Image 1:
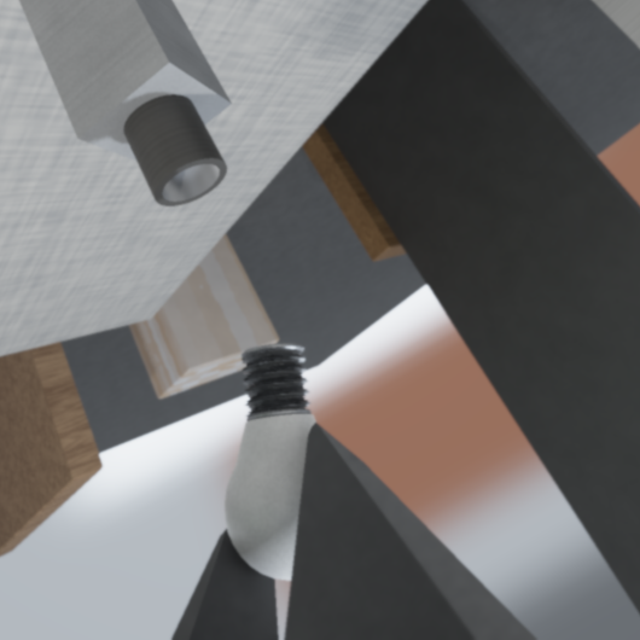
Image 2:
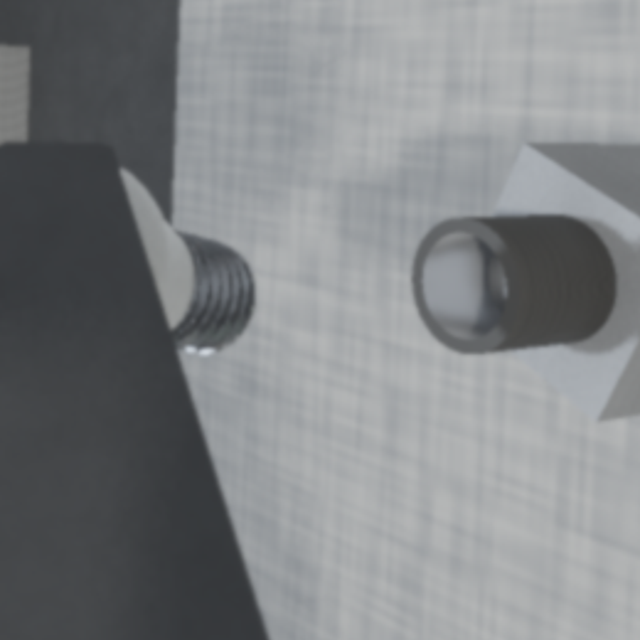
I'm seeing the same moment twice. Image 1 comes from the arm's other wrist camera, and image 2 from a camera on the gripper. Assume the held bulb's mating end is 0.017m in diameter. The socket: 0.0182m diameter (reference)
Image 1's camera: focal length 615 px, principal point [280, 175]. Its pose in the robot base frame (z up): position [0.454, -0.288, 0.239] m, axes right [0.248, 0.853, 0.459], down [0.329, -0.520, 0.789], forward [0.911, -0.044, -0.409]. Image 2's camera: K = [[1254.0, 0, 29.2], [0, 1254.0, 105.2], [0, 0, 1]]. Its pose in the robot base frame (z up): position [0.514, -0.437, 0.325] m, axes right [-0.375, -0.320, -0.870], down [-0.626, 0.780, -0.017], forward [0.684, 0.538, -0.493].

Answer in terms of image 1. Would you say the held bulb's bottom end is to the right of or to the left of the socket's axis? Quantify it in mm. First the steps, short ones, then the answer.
Leading end at [272, 349], socket at [191, 183]
Gap along the axis ≈ 54.1 mm
Pushed straight in, it lands at [189, 185]
Its miss has a component of 2.4 px to the left
Scale that way ≈ 3.39 px/mm
Offset = 2.4 / 3.39 = 0.7 mm
Final answer: left, 0.7 mm
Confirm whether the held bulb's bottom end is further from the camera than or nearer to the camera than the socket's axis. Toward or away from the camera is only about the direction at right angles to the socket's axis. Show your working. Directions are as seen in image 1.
Image 1: leading end at [272, 349], socket at [191, 183]
Image 2: leading end at [211, 297], socket at [463, 285]
Let g be the gap along the axis, d the offset away from image 1's camera, and s the offset to the right in image 1
s ≈ -0.7 mm
In image 1 it looks 48.5 mm out along the axis: 0.89 g + 0.46 d = 48.5
In image 2 it looks -1.2 mm across the axis (down is positive): -0.87 d + 0.49 s = -1.2
Solving: g = 54.0 mm, d = 1.0 mm
Final answer: further
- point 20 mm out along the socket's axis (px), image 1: [219, 239]
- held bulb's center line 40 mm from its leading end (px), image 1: [289, 524]
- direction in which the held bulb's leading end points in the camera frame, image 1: [-0.11, -0.89, 0.45]
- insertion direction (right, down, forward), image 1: [-0.46, -0.79, 0.41]
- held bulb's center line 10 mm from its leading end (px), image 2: [172, 288]
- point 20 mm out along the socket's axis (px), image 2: [377, 292]
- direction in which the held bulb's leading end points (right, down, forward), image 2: [0.67, 0.23, 0.71]
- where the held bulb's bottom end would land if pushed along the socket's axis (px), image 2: [462, 278]
